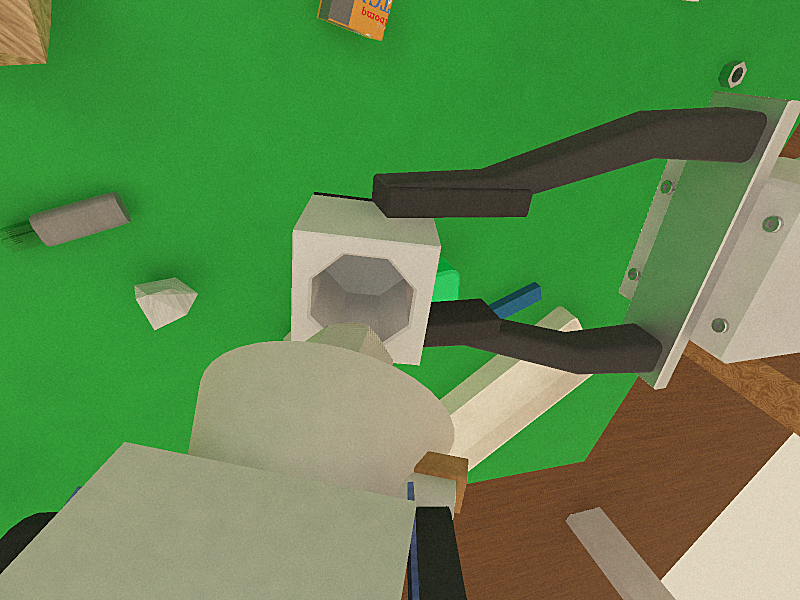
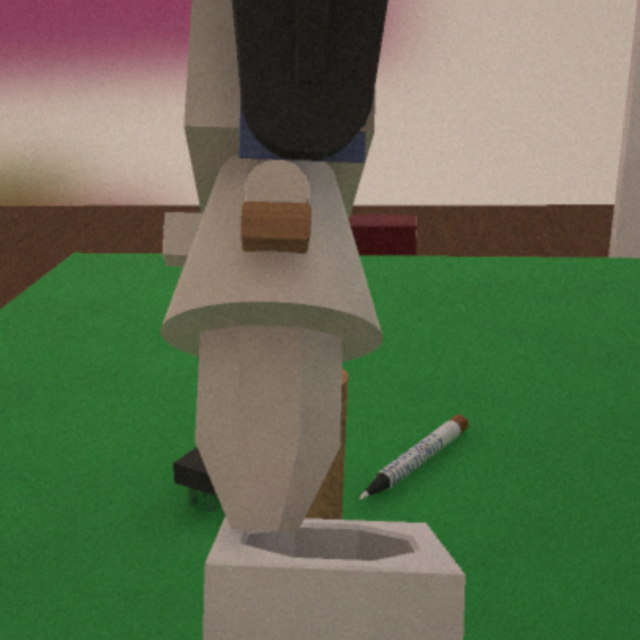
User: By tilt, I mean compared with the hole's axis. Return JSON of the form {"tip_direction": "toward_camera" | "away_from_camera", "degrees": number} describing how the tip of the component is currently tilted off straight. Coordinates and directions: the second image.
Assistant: {"tip_direction": "toward_camera", "degrees": 10}
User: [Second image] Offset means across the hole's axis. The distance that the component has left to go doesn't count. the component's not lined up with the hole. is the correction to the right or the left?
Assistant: to the right
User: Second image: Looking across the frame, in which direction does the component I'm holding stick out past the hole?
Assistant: To the left.
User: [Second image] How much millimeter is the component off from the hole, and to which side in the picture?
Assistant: 8.7 mm to the left
